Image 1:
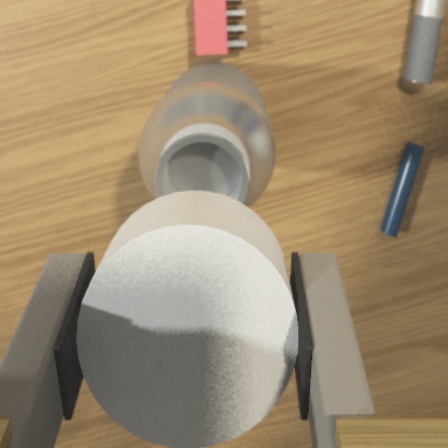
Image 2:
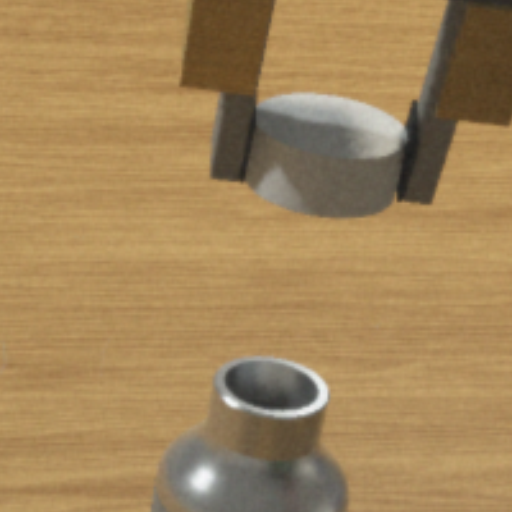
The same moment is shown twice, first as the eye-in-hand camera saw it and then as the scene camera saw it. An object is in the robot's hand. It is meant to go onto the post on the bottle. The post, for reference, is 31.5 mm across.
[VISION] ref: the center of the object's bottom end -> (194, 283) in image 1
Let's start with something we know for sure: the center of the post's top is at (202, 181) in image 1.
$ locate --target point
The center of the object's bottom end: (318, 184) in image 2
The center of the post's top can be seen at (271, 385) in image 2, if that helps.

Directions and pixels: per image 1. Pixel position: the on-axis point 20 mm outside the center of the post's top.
(197, 206)
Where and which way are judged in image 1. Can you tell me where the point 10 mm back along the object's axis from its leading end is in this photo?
(190, 314)
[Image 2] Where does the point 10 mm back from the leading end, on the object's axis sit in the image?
(325, 147)
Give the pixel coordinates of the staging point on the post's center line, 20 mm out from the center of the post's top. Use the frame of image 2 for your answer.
(284, 320)
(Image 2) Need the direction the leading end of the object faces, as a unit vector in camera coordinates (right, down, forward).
[-0.11, 0.82, 0.56]
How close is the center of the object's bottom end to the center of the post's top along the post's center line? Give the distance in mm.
59.1 mm
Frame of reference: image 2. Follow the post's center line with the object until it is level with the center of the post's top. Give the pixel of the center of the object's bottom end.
(280, 385)
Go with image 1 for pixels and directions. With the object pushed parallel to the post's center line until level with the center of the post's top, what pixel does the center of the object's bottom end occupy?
(209, 180)
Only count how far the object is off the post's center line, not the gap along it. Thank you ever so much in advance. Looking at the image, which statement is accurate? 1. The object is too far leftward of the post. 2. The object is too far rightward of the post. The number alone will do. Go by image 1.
2
